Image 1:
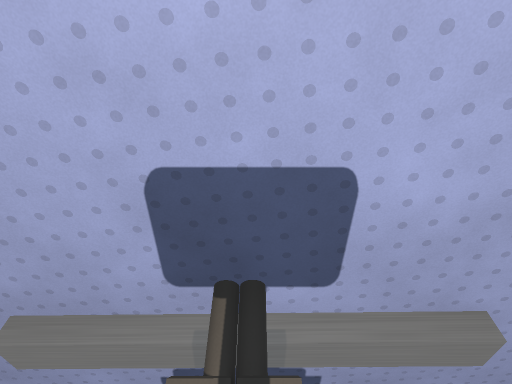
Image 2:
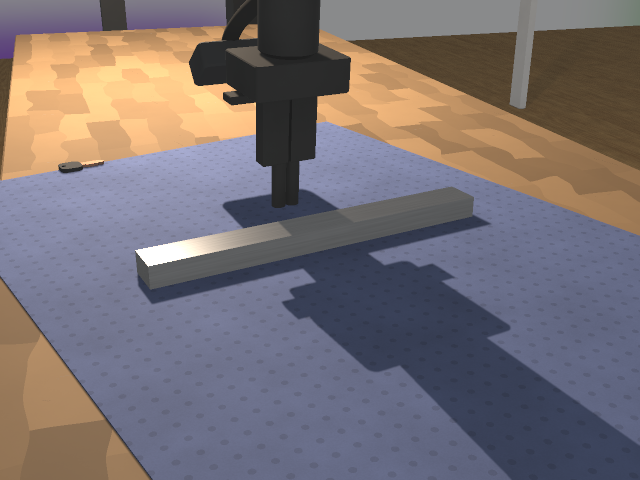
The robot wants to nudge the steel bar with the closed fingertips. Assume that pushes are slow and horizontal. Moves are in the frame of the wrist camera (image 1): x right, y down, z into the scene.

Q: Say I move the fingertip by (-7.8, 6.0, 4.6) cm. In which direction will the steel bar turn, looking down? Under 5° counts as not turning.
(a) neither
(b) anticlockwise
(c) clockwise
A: b

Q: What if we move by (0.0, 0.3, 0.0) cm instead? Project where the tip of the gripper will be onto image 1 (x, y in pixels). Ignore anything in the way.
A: (239, 293)

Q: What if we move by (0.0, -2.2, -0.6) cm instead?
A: (239, 237)
